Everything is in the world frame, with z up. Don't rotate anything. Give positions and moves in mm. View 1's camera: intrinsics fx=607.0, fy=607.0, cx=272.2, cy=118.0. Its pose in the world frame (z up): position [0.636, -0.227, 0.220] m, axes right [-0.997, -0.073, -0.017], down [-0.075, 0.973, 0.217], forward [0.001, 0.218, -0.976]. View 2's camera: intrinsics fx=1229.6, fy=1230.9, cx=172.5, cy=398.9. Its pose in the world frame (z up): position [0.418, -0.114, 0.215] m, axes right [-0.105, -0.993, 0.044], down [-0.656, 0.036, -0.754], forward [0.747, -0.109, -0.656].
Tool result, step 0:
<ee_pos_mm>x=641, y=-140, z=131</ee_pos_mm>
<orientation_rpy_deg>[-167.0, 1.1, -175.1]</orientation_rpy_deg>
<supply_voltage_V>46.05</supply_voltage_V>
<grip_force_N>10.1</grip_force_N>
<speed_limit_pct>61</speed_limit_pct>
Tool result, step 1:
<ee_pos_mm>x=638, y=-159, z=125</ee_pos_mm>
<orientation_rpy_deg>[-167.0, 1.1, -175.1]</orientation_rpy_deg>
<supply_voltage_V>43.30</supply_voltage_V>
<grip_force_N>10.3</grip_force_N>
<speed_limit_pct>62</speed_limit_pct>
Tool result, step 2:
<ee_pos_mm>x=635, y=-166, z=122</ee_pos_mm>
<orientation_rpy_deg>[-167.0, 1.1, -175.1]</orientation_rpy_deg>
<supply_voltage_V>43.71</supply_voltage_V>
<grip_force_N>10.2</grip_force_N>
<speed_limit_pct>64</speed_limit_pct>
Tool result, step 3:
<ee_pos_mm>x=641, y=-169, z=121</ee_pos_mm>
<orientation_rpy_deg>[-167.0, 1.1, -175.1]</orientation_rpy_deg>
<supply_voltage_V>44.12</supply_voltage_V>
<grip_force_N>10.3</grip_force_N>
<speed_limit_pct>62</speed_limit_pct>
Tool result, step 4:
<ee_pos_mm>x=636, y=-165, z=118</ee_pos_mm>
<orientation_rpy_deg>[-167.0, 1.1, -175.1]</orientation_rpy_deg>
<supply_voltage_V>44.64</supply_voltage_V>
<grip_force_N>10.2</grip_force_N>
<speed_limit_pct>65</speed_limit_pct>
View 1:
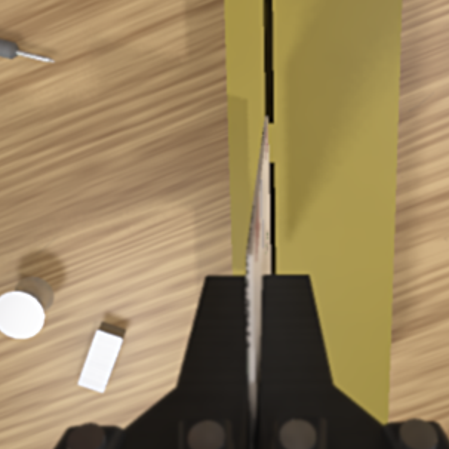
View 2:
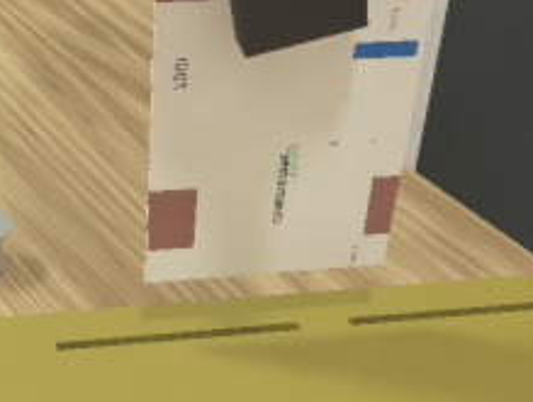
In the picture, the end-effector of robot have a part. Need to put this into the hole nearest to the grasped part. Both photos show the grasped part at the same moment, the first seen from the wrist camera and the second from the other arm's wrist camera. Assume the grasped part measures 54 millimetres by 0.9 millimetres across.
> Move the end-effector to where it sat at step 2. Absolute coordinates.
x=635, y=-166, z=122
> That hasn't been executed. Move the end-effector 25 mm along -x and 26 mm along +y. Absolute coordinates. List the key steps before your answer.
Now at x=636, y=-165, z=118
Move by x=-25, y=26, z=0
x: 636 - 25 = 611
y: -165 + 26 = -139
z: 118 + 0 = 118
Final answer: x=611, y=-139, z=118
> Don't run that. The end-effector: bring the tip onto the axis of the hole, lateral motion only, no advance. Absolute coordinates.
x=634, y=-147, z=118
